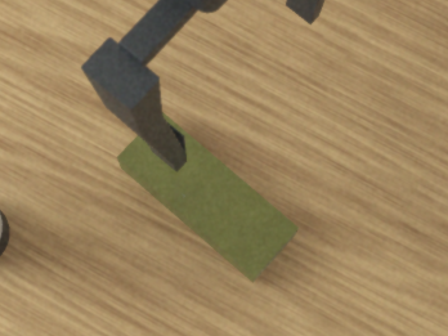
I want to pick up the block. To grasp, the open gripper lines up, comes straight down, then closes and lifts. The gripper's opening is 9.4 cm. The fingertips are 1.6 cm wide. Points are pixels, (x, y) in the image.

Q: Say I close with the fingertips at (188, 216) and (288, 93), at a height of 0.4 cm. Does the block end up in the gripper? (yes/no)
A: no
